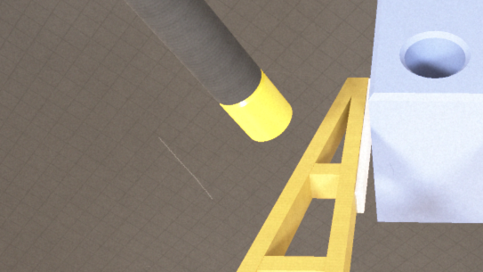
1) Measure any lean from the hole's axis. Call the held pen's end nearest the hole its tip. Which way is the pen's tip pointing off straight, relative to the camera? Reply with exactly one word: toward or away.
away
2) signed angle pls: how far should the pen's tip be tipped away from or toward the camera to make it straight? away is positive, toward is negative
-4°
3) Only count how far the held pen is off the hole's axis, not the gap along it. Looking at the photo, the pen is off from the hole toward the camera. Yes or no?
Yes
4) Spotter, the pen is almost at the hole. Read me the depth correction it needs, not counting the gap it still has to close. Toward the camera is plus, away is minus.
-17 mm
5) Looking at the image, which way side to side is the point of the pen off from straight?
Right
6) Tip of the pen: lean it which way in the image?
Left
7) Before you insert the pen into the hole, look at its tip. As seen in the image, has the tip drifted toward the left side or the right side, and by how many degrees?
The right side, 21 degrees
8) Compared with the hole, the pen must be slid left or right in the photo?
Right
